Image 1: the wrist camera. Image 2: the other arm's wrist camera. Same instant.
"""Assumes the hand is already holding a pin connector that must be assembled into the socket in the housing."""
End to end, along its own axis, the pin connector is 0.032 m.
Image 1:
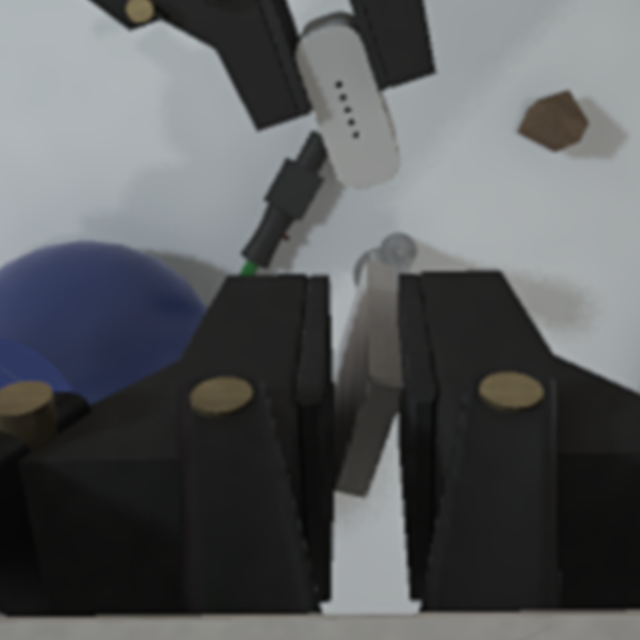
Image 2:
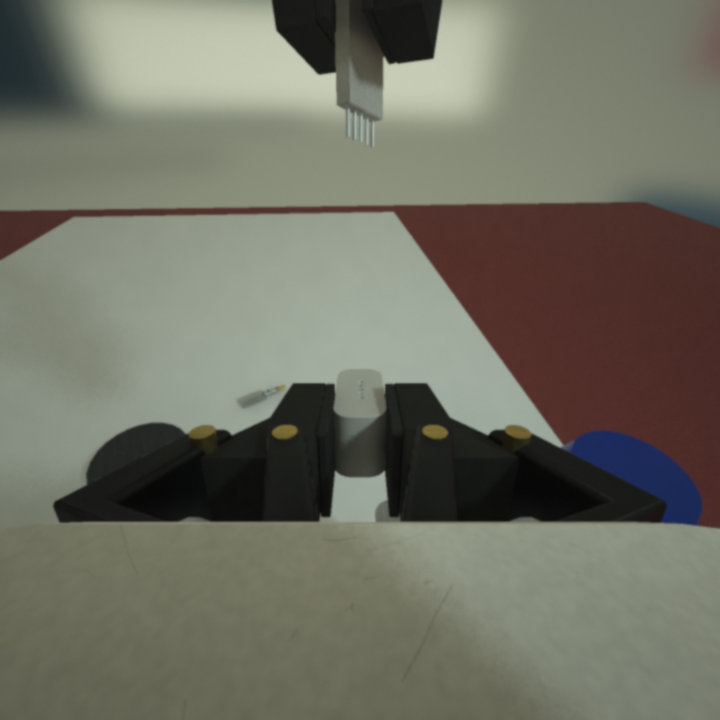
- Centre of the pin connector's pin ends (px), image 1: [364, 289]
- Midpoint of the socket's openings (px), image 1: [347, 110]
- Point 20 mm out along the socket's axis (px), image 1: [346, 142]
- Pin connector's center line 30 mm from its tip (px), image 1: [368, 430]
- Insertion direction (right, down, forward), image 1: [0.01, -0.38, 0.92]
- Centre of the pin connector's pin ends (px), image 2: [360, 142]
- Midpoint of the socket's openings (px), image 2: [360, 389]
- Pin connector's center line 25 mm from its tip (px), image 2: [360, 7]
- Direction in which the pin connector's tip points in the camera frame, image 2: [0.00, 0.95, 0.31]
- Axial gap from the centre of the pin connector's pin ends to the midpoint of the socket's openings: 59 mm
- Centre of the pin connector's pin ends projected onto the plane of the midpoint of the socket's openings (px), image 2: [360, 378]
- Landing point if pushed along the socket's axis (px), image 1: [360, 148]
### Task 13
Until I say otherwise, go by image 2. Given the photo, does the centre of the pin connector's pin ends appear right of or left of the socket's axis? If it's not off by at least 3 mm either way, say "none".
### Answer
none
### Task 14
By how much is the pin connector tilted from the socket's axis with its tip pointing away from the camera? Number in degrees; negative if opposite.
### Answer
0
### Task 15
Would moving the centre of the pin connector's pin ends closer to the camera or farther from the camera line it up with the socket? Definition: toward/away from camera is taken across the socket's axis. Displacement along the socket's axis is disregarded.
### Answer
Closer
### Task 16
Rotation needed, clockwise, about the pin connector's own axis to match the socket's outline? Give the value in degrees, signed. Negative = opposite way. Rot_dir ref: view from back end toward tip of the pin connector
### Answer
-34
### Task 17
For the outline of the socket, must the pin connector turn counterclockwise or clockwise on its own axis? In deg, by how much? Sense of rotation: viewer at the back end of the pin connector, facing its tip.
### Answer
Counterclockwise, 34°
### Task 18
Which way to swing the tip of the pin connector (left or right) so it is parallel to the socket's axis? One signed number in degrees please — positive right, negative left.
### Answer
0
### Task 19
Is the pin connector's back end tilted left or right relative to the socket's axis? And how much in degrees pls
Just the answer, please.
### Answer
0°
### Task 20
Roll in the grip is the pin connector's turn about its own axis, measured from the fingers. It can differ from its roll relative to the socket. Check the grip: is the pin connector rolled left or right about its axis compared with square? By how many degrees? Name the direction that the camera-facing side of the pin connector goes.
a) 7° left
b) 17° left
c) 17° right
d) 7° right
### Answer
b
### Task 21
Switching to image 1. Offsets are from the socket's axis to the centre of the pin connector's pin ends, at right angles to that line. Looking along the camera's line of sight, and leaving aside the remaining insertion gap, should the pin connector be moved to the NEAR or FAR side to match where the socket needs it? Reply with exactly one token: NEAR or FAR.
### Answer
NEAR
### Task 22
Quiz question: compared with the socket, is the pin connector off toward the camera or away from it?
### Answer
Away from it
